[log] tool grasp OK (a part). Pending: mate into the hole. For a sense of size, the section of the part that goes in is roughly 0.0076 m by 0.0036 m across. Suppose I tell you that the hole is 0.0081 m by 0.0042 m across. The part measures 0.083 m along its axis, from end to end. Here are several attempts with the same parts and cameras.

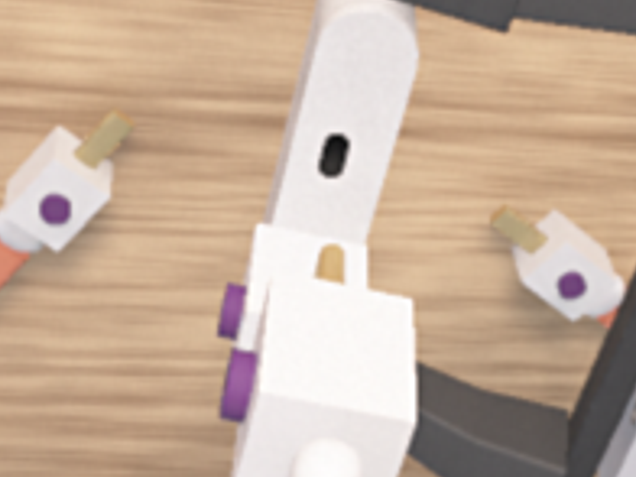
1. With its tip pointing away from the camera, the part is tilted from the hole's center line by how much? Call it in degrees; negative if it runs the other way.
0

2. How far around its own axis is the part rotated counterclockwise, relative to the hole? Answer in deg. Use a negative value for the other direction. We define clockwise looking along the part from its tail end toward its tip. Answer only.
0

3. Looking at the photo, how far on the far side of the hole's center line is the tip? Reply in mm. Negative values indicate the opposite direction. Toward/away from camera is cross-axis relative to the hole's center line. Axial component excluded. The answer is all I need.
0
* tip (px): (329, 264)

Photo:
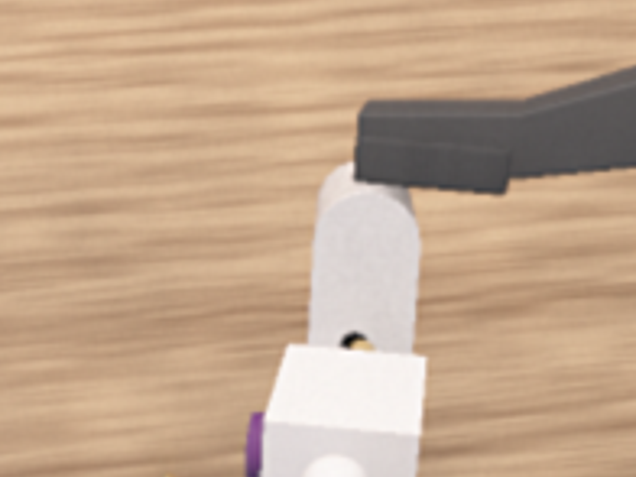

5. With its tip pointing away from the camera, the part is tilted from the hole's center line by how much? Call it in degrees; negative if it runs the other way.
-3

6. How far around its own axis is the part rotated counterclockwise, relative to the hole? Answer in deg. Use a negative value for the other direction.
0

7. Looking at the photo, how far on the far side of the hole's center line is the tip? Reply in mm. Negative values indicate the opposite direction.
0
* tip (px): (362, 364)

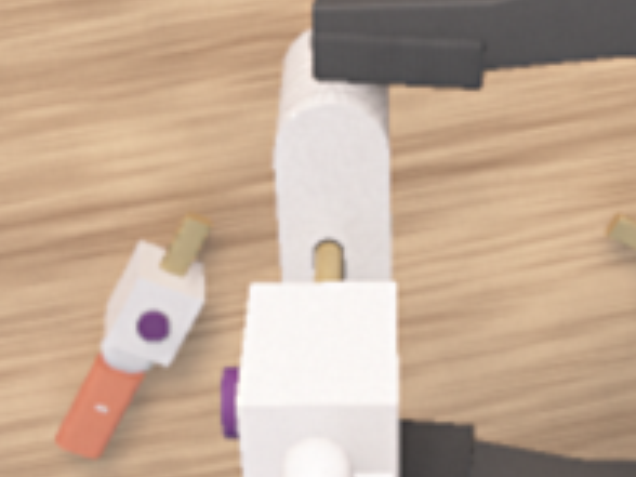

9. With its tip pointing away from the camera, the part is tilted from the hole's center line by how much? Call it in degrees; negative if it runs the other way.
0

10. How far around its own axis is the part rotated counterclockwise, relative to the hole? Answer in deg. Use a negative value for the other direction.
0

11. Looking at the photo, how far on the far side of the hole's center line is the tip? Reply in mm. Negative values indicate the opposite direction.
0
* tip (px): (329, 264)

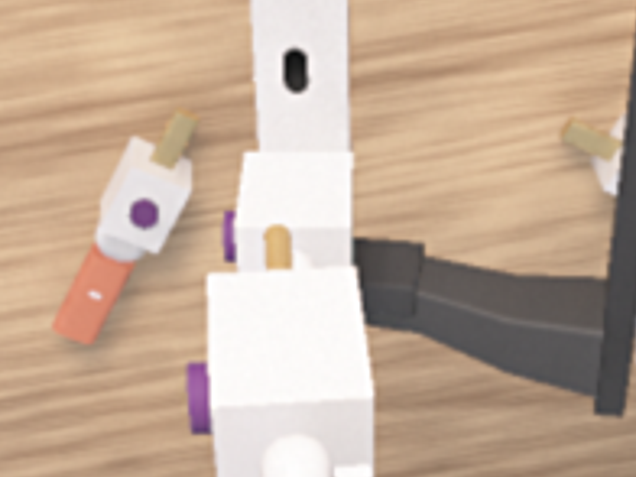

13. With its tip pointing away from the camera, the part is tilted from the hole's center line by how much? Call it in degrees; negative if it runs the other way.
-3

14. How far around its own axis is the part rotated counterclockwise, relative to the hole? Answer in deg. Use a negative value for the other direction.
0

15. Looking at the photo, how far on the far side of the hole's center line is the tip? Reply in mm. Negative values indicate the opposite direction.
1
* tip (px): (277, 245)

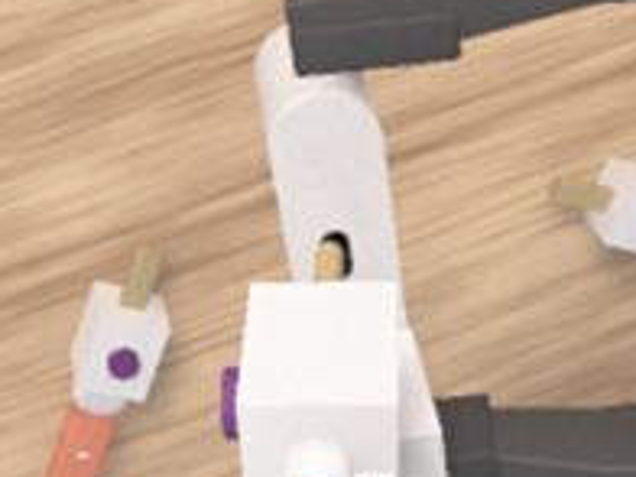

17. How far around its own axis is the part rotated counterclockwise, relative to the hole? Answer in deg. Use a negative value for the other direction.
-6

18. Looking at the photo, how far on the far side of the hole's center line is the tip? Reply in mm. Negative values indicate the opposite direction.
0
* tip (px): (329, 264)

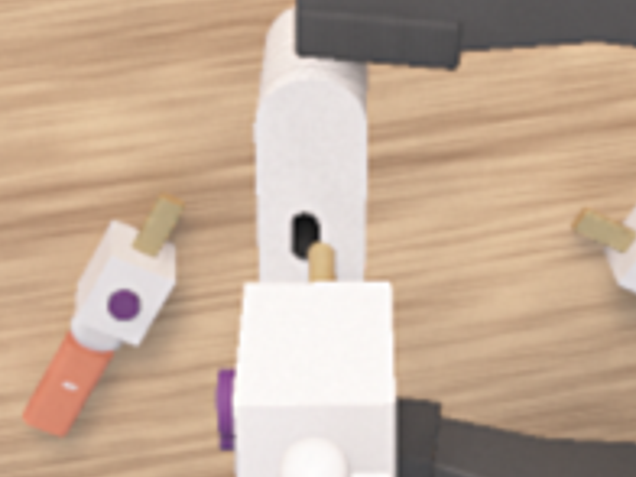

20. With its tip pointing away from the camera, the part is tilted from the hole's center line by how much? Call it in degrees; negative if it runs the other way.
0

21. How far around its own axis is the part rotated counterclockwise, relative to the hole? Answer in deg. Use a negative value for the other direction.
2

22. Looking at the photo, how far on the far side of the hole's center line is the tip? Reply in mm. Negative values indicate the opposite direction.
0
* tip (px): (322, 264)
